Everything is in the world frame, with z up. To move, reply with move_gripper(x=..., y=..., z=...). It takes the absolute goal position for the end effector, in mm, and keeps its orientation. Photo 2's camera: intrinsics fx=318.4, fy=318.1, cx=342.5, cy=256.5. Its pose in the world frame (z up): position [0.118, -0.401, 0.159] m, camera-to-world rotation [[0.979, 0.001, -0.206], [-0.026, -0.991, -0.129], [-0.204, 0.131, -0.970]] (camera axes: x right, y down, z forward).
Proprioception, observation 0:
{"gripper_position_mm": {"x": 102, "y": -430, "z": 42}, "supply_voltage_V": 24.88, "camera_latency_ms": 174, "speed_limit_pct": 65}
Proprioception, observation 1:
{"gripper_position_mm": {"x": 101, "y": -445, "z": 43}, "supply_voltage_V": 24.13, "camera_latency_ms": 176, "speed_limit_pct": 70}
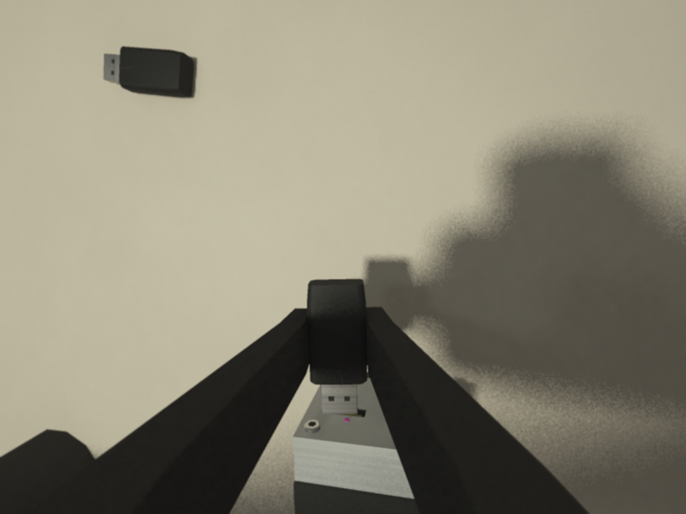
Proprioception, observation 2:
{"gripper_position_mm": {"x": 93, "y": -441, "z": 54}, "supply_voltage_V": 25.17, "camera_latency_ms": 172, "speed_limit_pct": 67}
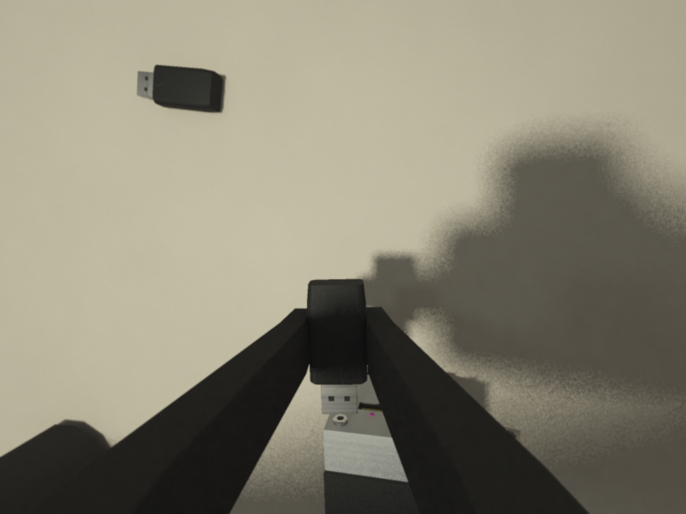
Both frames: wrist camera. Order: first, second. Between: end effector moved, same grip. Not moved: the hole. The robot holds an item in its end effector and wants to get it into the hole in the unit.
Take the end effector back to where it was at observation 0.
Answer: move_gripper(x=102, y=-430, z=42)
